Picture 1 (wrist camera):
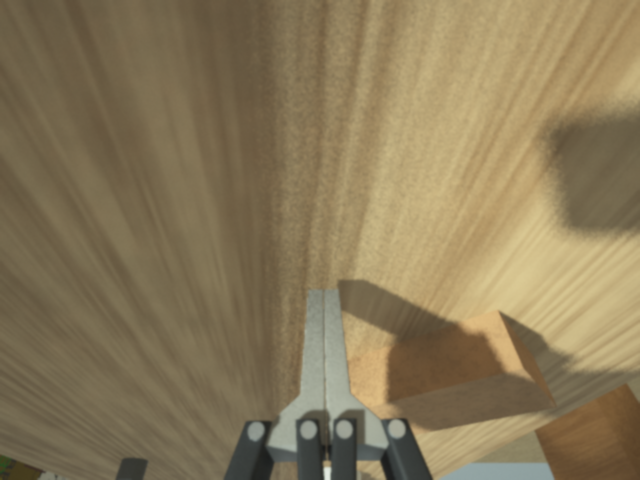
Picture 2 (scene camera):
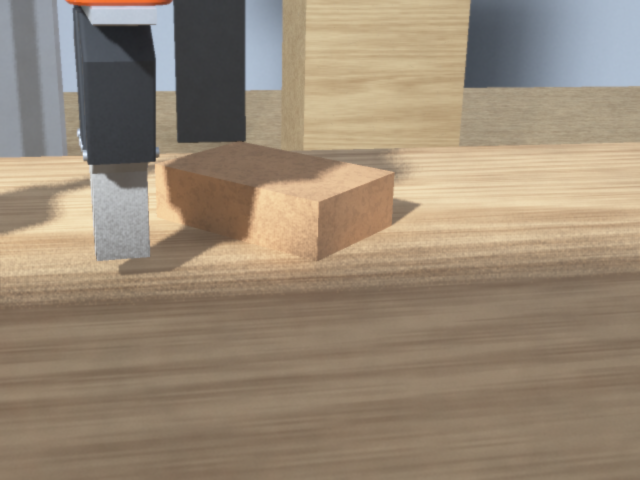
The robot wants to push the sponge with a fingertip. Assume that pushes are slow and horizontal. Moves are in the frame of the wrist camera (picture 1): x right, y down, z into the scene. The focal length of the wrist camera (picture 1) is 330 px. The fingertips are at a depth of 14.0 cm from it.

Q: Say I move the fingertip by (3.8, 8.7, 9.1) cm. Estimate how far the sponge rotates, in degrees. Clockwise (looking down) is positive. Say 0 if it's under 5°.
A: -41

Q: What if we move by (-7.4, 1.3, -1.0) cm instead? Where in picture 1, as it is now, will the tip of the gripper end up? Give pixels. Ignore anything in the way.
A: (137, 343)

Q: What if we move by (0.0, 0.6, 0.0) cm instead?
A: (323, 320)
